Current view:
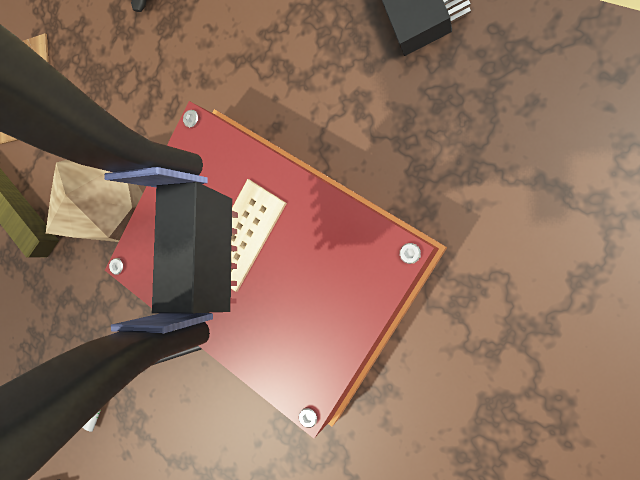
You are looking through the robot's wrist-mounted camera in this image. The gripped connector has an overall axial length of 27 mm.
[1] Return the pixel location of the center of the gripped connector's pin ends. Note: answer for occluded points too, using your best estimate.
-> [227, 258]

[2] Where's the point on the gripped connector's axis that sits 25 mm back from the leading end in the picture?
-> [179, 248]

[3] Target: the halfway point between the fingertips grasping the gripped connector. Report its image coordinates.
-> [186, 249]

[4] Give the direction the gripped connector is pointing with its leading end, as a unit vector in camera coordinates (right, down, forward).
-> [0.26, 0.12, 0.96]

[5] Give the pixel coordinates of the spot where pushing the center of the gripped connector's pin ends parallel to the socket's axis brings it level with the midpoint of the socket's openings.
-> [272, 257]

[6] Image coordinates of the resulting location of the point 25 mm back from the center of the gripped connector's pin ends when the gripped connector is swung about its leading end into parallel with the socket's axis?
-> [173, 258]

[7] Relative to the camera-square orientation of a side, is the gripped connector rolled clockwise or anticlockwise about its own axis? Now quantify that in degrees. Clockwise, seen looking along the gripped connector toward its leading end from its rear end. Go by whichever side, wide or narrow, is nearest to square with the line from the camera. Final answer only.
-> anticlockwise, 12°

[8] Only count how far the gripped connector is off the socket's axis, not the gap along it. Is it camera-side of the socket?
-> Yes.

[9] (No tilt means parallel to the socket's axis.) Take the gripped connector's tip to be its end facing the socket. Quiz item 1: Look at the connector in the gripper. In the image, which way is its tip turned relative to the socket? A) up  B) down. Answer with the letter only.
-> B

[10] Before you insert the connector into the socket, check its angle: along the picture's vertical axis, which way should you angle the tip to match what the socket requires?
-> Up

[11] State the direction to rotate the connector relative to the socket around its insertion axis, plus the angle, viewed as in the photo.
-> clockwise, 34°

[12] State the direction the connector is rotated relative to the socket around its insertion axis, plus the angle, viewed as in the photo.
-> counterclockwise, 34°

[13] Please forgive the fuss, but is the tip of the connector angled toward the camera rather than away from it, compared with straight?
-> No

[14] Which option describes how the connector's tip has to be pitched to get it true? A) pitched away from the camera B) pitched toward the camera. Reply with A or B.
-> B

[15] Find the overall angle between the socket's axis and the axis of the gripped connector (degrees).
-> 7°
